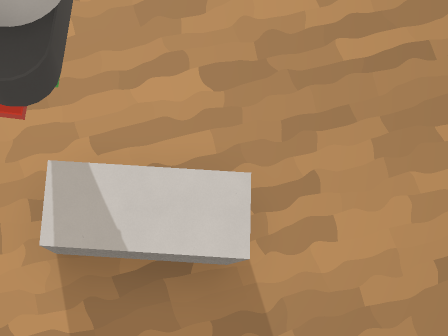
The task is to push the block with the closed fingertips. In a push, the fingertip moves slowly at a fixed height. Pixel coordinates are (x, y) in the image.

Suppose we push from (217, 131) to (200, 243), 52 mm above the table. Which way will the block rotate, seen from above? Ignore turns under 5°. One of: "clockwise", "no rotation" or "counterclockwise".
clockwise
